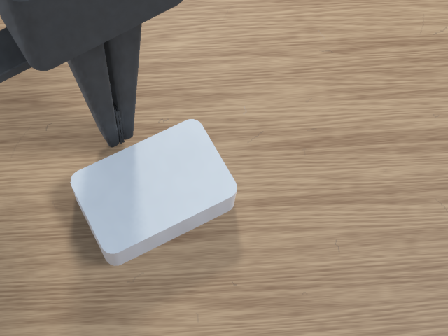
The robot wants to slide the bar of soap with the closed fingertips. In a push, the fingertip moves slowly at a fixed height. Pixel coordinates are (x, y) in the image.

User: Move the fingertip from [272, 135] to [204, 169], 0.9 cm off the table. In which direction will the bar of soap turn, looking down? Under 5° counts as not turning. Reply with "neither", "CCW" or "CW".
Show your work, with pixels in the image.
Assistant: In the image, it goes mostly left.
The center of mass is at [154, 191].
The push's line passes through the center of mass.
Pushing left, through the center of mass, slides it with almost no turn.
Answer: neither
